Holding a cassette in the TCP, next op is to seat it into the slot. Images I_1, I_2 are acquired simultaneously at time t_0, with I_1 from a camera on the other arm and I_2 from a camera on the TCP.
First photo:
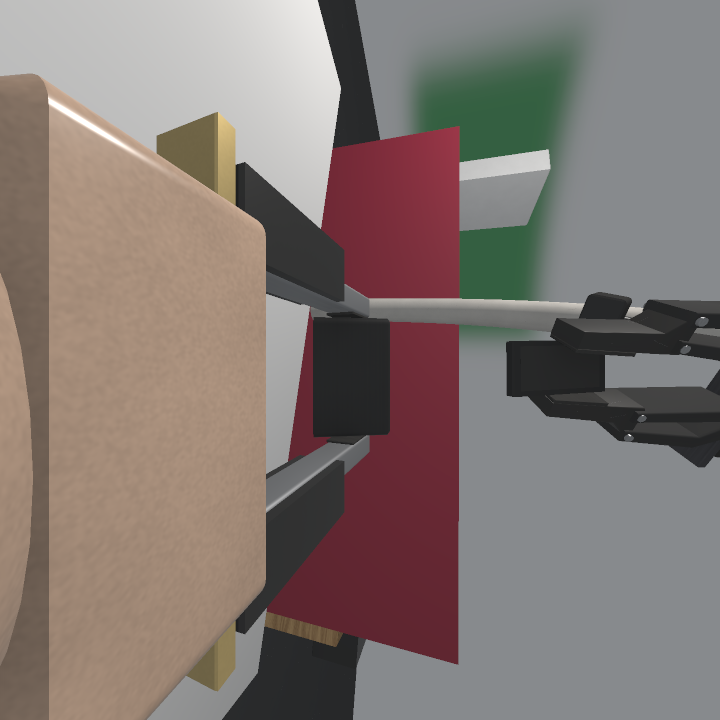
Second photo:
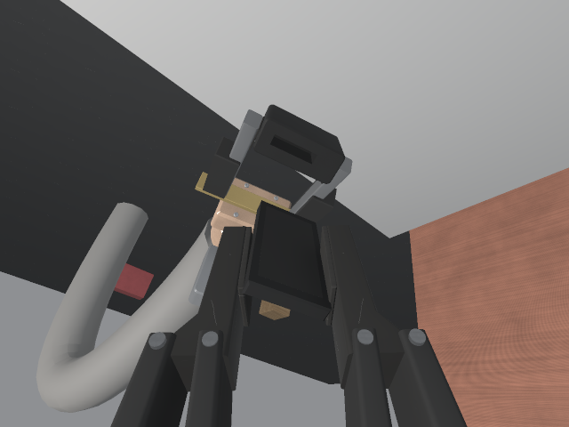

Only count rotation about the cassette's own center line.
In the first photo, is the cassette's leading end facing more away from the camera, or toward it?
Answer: toward

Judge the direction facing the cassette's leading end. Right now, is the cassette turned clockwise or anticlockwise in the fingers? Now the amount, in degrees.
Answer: 25° anticlockwise

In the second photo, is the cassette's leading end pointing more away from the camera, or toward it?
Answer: away

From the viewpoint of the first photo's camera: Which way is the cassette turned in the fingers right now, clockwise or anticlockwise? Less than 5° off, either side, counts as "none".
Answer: anticlockwise
